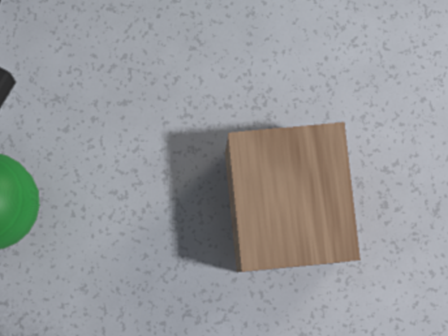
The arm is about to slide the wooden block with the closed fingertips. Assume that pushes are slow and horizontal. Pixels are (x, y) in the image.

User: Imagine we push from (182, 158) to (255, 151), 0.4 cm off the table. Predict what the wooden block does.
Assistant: It slides, and turns clockwise by about 35° (seen from above).
